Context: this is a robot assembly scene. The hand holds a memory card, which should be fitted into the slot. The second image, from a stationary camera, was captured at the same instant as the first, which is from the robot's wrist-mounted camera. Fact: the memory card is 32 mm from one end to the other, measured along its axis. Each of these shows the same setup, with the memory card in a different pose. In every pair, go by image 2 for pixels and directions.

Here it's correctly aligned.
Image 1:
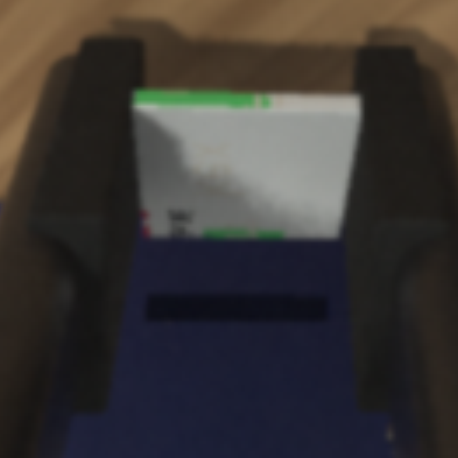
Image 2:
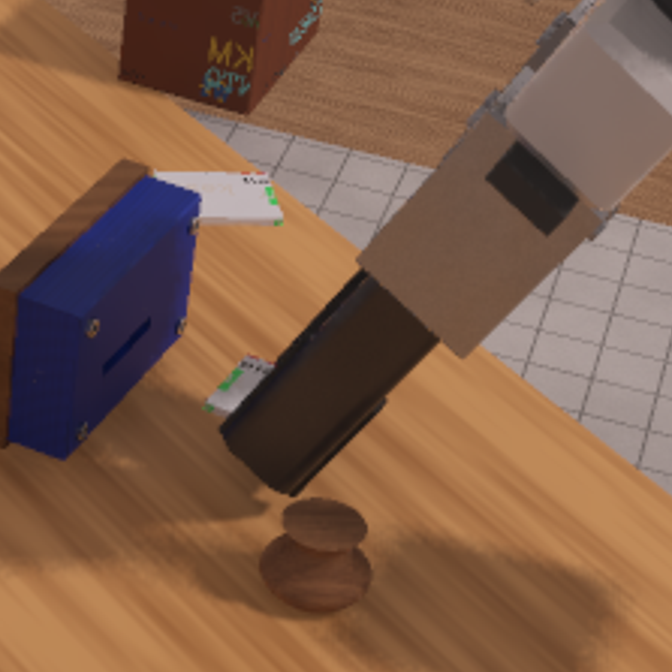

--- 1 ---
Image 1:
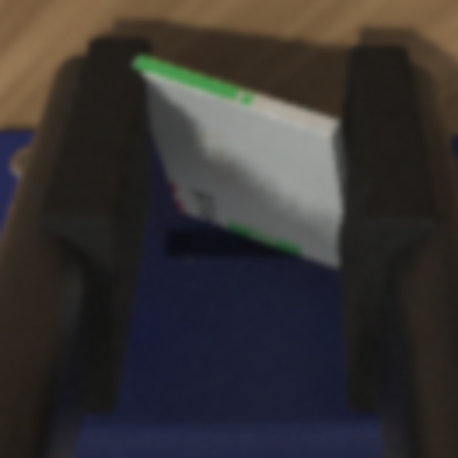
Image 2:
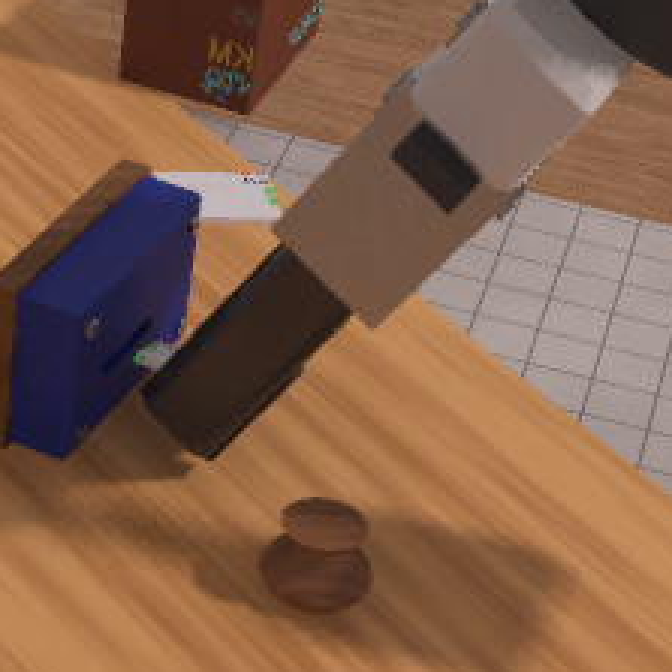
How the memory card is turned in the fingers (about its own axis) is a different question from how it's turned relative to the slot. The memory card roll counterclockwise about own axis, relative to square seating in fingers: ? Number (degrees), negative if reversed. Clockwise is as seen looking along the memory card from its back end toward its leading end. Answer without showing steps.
-25
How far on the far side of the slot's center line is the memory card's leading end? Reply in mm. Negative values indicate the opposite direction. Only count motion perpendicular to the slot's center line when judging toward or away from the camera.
0
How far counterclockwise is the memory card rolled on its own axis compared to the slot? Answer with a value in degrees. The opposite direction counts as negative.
-24
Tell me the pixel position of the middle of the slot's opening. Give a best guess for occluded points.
x=126, y=346

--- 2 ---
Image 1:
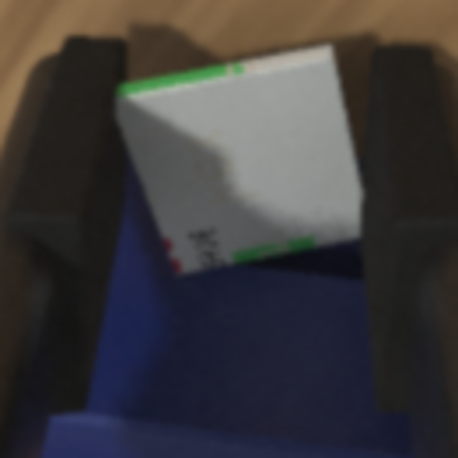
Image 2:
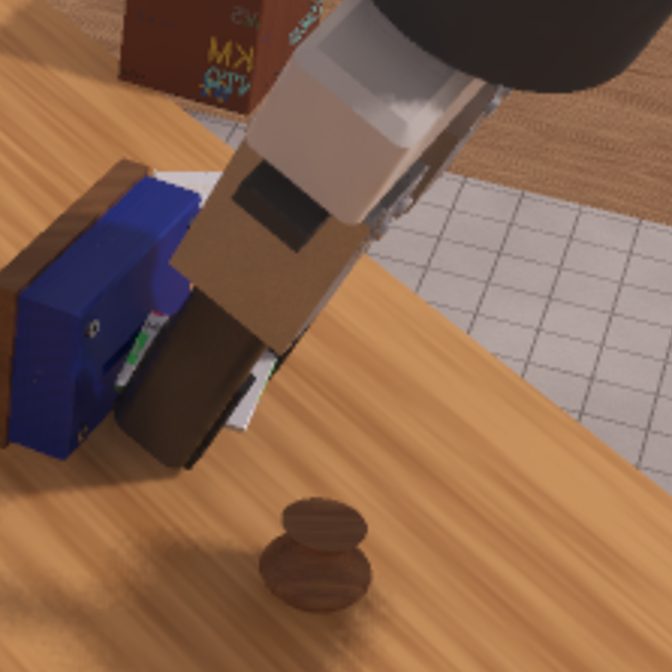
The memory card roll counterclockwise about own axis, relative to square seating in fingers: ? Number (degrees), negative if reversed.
5
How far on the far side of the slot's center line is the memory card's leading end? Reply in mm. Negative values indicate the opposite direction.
0
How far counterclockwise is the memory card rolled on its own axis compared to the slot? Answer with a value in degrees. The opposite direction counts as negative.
17
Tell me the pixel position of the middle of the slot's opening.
x=126, y=346

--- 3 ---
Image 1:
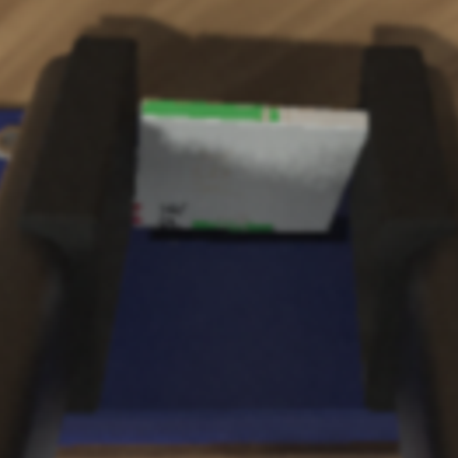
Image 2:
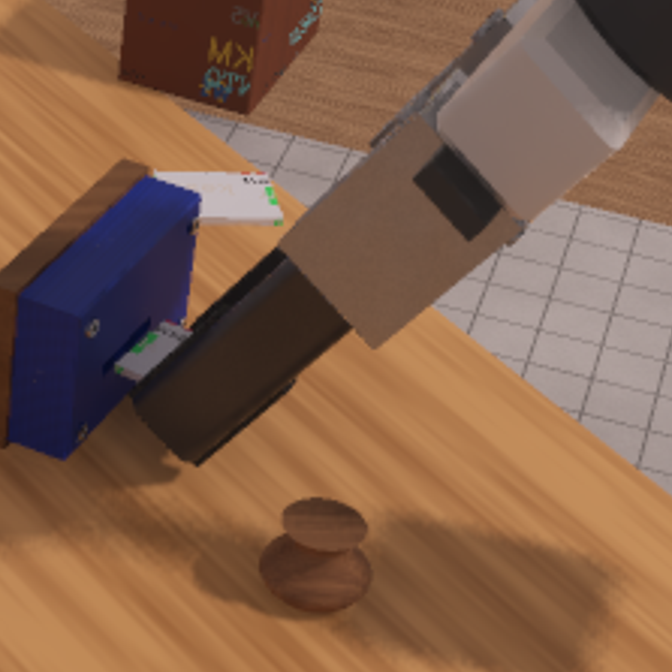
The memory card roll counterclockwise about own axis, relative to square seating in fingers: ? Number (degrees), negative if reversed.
0
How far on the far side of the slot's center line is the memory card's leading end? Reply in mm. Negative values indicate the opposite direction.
2
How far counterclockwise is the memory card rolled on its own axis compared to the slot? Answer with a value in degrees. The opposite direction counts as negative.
0
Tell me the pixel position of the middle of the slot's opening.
x=126, y=346
